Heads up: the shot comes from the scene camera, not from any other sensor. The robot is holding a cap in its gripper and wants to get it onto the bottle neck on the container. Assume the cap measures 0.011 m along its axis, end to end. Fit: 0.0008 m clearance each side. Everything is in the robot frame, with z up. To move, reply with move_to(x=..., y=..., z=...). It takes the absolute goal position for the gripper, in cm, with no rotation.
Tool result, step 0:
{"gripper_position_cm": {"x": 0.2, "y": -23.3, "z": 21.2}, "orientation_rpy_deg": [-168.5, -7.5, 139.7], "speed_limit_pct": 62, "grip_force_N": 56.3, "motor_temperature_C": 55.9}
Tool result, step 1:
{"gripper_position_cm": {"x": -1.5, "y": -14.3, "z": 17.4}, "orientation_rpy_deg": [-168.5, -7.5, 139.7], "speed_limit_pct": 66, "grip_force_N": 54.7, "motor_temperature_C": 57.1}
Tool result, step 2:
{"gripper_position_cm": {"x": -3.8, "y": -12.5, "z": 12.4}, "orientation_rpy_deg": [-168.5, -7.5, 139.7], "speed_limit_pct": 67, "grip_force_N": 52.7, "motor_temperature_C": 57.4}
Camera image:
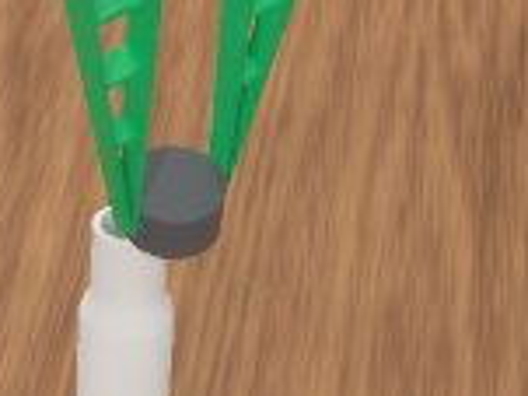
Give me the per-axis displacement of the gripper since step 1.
{"x": -2.3, "y": 1.8, "z": -5.0}
